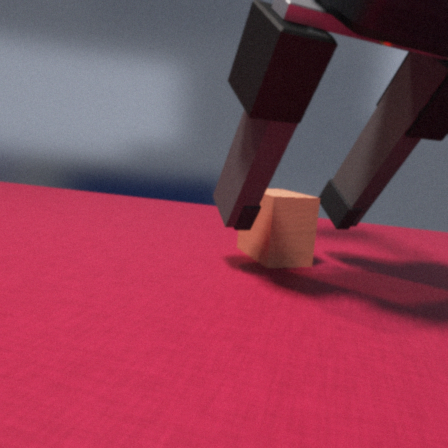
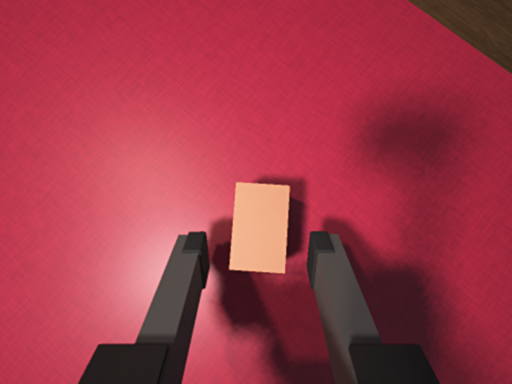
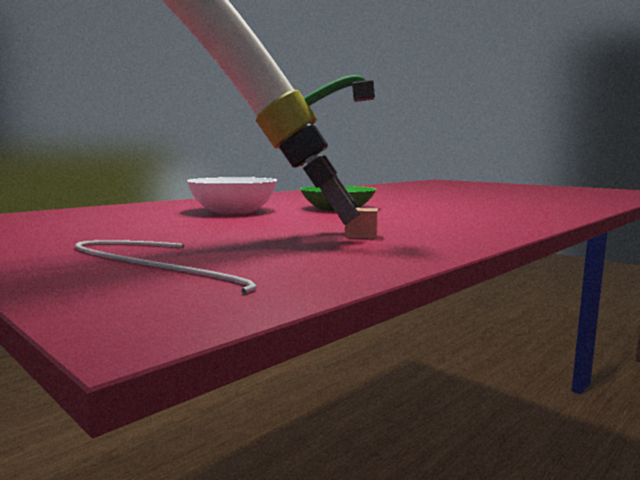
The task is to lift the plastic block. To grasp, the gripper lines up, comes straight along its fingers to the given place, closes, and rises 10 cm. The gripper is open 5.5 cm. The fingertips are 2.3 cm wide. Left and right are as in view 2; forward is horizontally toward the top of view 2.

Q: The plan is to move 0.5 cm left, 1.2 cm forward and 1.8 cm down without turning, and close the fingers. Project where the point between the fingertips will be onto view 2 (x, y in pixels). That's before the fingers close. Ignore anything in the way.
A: (249, 227)

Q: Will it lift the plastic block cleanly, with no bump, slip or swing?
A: Yes

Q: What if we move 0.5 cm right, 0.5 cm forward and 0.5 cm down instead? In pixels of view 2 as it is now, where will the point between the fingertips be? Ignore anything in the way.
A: (266, 241)

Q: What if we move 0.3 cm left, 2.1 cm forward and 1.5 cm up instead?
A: (251, 211)

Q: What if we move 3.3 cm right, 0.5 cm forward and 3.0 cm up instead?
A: (331, 244)

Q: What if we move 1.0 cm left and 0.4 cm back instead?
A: (240, 257)
